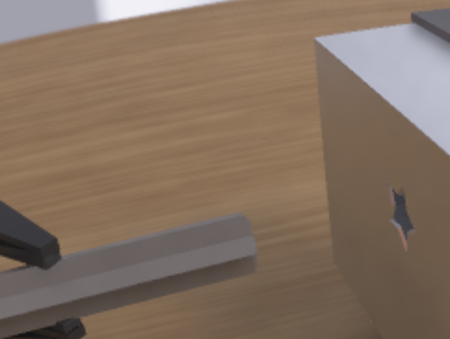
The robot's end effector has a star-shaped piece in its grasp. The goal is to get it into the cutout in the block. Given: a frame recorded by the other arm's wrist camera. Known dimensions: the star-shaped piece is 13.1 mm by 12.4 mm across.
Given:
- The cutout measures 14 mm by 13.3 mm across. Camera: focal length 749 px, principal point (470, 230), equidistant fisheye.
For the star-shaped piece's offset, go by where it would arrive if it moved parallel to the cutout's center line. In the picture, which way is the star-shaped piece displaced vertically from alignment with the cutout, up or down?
Up
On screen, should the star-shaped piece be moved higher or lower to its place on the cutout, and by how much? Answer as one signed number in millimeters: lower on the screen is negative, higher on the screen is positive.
-2.3 mm
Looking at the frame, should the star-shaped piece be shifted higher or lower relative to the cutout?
Lower
